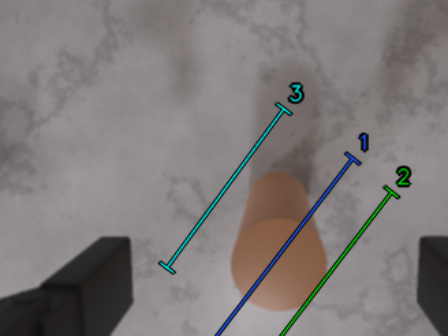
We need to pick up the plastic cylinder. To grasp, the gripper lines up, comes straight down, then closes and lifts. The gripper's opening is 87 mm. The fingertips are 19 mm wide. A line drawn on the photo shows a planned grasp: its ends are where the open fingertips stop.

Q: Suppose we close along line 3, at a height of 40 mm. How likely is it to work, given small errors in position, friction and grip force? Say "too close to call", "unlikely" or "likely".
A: unlikely
